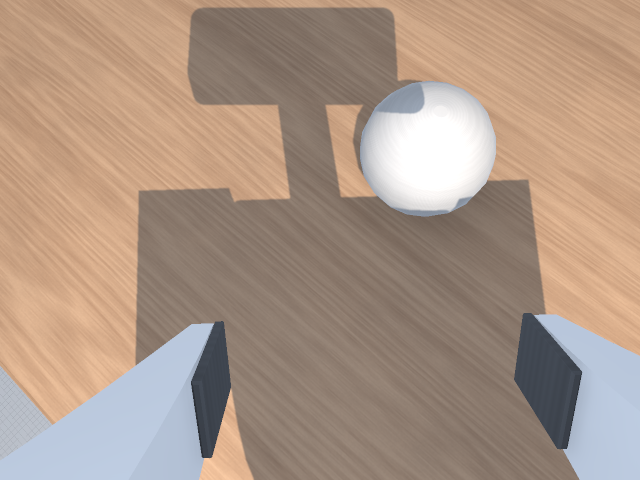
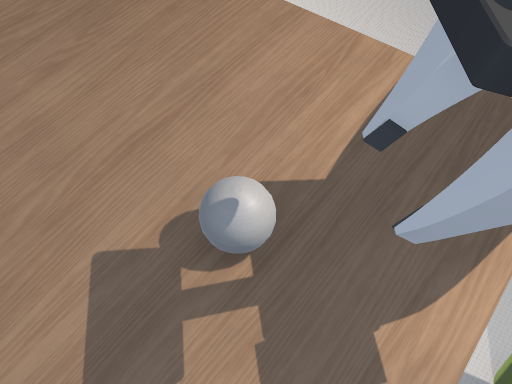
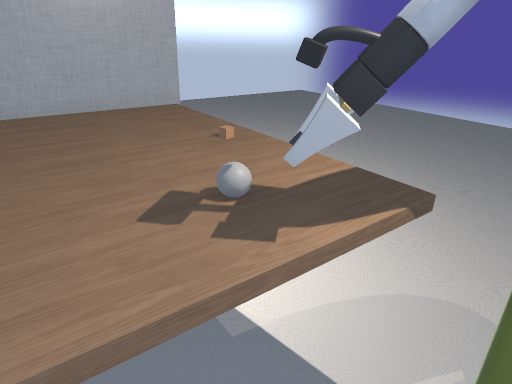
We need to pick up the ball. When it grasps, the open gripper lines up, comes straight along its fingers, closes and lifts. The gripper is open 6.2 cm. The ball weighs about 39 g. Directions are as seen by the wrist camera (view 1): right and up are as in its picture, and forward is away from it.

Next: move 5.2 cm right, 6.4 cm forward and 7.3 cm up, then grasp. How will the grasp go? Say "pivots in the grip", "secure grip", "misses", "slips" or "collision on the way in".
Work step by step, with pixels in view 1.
Open fingertips: [411, 101] and [589, 96]
Their height above the table: 4.3 cm
Way in: a finger hits the ball at [417, 128].
Answer: collision on the way in

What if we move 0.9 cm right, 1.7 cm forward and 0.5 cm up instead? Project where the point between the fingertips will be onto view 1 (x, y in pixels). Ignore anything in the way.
[402, 313]

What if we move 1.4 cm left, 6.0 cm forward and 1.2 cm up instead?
[313, 275]

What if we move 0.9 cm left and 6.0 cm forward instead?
[325, 309]

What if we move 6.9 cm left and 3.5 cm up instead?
[49, 186]
